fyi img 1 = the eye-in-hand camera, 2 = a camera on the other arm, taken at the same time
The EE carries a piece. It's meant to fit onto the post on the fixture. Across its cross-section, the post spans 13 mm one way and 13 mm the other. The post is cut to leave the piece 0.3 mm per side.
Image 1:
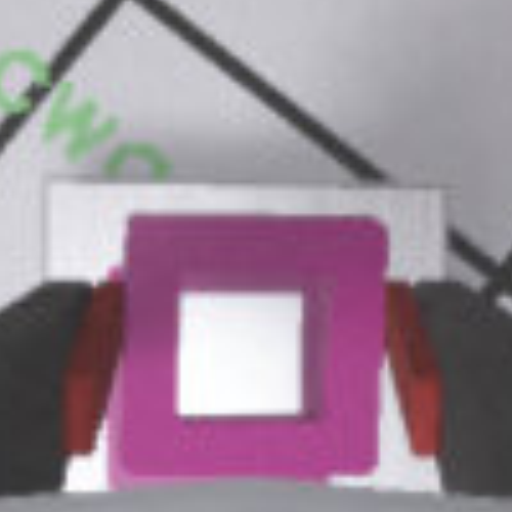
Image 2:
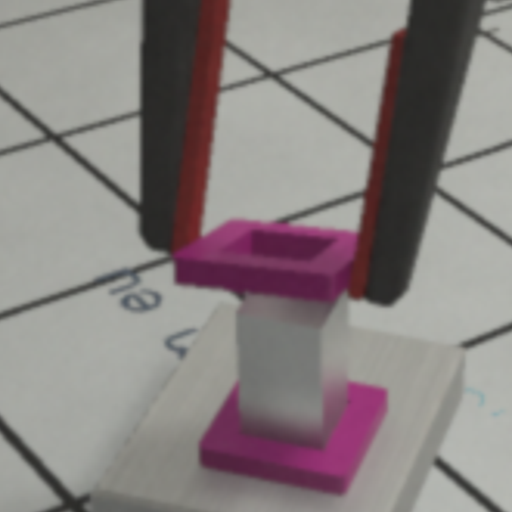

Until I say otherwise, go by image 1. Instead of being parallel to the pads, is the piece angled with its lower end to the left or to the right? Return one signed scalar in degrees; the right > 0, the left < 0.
-8

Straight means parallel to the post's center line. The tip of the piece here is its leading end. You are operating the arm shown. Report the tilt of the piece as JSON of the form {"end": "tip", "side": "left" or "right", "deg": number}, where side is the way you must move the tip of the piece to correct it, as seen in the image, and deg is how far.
{"end": "tip", "side": "right", "deg": 4}

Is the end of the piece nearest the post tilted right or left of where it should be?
left

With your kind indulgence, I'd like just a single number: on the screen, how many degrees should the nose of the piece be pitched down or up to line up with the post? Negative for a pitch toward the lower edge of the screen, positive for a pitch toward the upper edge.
-16°

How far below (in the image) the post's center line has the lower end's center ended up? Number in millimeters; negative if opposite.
-1.7
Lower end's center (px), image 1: [248, 340]
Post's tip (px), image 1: [231, 362]
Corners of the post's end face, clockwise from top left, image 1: [163, 292], [301, 295], [299, 432], [161, 430]
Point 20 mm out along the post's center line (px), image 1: [246, 345]
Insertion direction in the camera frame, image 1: [-0.05, 0.09, 0.99]
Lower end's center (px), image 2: [279, 272]
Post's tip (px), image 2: [292, 297]
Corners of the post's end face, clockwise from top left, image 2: [265, 267], [348, 282], [321, 329], [235, 313]
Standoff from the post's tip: 5.0 mm
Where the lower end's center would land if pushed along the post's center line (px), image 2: [280, 302]
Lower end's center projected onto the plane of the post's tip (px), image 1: [245, 344]
